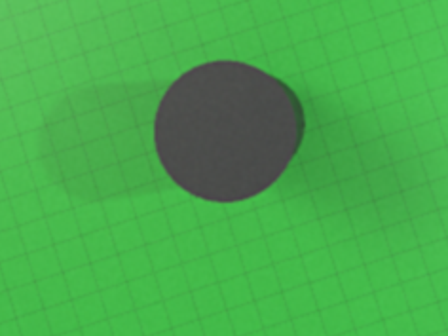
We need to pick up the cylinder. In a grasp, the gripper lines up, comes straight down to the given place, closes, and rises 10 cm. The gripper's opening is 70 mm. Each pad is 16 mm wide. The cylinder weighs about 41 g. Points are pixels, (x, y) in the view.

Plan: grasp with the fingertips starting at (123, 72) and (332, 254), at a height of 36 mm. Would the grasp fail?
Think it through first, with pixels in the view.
Way in: clear.
The fingers overlap it by 21 mm from their tips.
Width at the pads: 31 mm
Once gripped, the pads press on it head-on.
Weight: about 41 g
Center of mass: (241, 126), 9 mm horizontally from the middle of where it's gripped
The pads can hold that.
Answer: No
